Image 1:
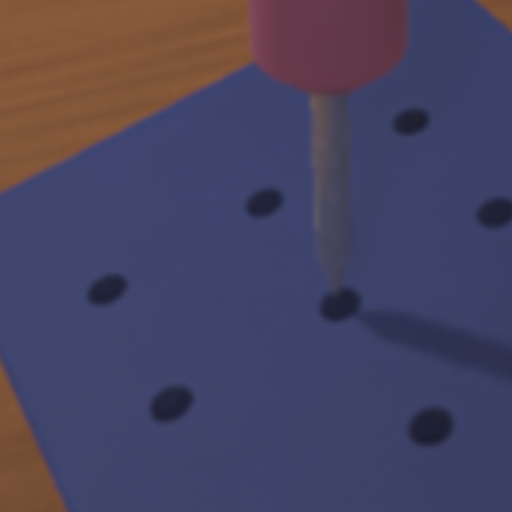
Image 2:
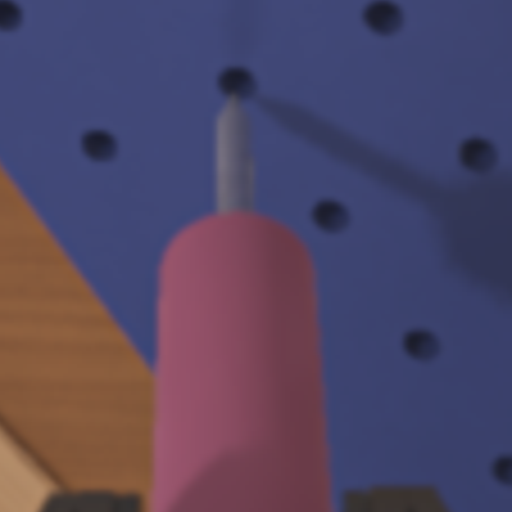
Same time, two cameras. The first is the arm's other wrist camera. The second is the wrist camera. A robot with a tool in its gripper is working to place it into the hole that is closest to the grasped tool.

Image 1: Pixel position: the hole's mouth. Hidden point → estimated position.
[340, 304]
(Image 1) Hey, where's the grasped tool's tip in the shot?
[335, 292]
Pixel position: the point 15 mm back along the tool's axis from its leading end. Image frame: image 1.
[331, 124]
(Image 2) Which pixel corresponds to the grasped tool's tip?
[233, 96]
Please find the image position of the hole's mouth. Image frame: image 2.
[237, 83]
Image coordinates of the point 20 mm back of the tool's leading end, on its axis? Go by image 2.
[237, 260]
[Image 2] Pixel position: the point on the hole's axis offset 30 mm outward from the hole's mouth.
[143, 352]
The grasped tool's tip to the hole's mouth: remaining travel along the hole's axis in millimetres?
1 mm
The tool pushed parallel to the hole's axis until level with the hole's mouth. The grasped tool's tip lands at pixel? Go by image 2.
[237, 85]
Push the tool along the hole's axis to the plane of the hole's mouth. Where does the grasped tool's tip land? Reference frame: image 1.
[340, 306]
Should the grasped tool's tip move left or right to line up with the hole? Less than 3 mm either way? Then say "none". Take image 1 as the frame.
none
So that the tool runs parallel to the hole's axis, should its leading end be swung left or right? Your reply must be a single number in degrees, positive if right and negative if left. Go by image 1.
12
